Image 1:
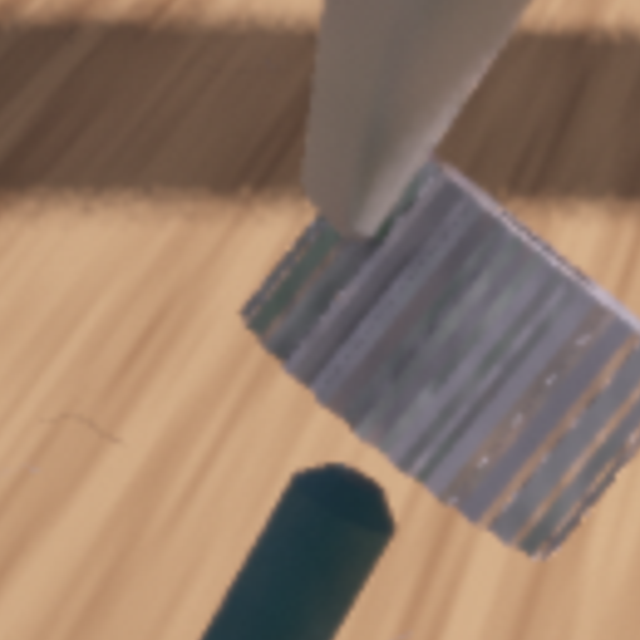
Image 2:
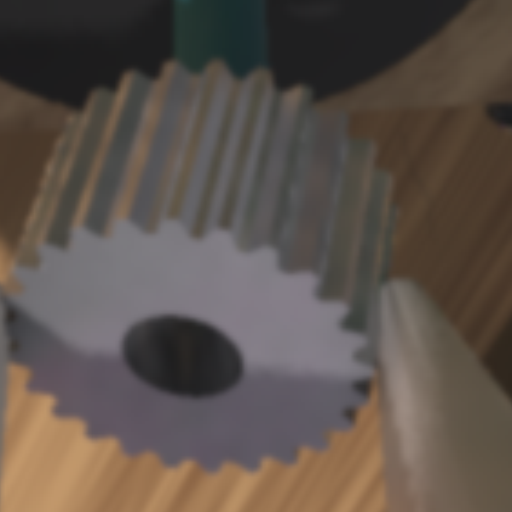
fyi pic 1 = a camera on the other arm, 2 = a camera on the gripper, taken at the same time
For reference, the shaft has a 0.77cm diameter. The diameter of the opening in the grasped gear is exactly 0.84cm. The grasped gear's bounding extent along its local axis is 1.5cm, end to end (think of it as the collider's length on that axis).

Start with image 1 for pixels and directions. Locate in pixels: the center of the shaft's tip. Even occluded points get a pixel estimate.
[358, 478]
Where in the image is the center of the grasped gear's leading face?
[395, 433]
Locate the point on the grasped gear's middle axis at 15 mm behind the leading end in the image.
[542, 253]
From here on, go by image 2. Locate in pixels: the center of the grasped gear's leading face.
[222, 199]
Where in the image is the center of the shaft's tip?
[222, 174]
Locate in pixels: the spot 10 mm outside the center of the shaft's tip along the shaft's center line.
[224, 271]
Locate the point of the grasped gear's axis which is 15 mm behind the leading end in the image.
[183, 353]
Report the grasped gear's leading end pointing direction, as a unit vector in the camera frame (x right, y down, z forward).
[0.19, -0.73, 0.65]
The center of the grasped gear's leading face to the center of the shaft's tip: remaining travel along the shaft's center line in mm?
4.0 mm
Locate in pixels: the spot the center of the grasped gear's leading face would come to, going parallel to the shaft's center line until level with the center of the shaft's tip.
[222, 161]
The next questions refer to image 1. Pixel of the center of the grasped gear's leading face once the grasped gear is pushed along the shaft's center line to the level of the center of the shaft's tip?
[365, 487]
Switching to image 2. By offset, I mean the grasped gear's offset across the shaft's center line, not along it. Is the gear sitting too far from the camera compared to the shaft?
No
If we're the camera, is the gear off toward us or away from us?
toward us
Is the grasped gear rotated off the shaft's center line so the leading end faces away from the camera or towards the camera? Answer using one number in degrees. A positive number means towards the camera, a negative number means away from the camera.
-1
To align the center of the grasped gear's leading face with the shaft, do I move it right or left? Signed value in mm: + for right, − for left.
0.0
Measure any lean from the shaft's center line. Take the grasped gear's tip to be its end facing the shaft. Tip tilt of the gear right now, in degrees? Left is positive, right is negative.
-11°
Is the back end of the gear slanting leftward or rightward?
It slants leftward.
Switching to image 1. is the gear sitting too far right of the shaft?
yes
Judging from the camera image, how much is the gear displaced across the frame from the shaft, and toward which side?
0.7 mm toward the right
